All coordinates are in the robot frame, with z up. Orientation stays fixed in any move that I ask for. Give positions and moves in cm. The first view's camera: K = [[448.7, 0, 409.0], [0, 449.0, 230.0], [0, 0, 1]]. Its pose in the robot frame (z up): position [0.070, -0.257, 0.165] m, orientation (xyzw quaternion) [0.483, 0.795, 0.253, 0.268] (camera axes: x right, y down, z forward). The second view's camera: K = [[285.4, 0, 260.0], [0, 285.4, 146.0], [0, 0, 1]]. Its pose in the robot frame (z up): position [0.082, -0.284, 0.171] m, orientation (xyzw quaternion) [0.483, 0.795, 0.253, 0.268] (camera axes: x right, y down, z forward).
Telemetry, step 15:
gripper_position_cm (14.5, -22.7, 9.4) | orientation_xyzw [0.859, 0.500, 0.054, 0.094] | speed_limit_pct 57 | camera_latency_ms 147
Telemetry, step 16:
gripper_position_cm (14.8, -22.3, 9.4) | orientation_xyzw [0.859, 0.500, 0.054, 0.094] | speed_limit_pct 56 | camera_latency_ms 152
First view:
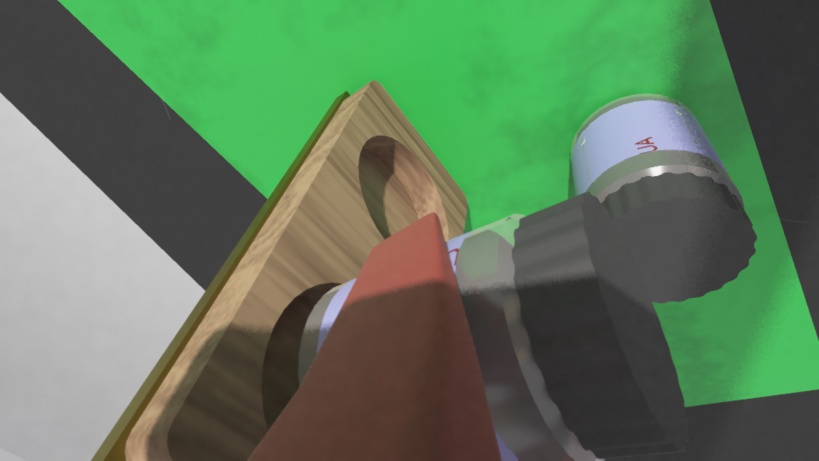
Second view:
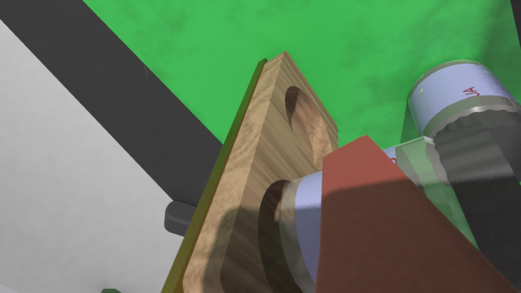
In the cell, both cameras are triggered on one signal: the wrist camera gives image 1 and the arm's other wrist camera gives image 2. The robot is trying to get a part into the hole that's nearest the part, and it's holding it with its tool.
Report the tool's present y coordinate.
-22.3 cm

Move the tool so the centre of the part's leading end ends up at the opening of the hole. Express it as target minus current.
(0.4, -0.2, 0.2)
